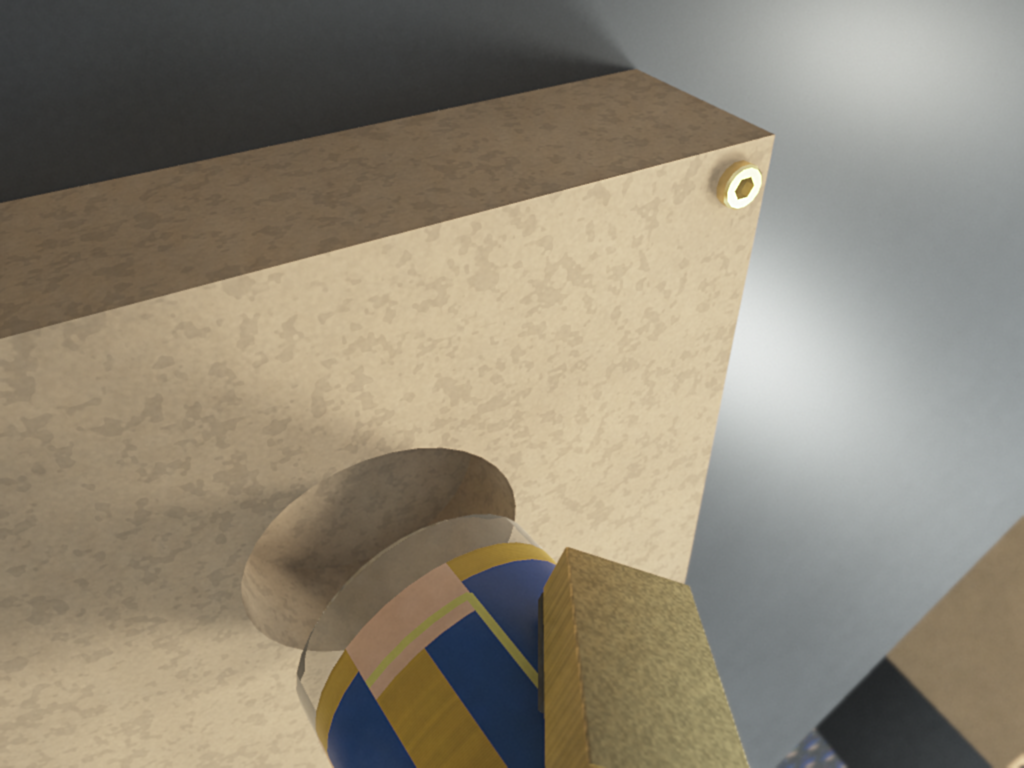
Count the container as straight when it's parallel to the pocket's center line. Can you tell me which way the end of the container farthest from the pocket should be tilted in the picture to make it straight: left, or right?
Left
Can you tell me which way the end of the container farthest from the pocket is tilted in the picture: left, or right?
Right
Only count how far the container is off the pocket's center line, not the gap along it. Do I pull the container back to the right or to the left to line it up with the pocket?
left
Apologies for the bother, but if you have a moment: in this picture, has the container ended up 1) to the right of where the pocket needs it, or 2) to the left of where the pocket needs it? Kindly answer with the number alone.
1
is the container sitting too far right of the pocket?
yes
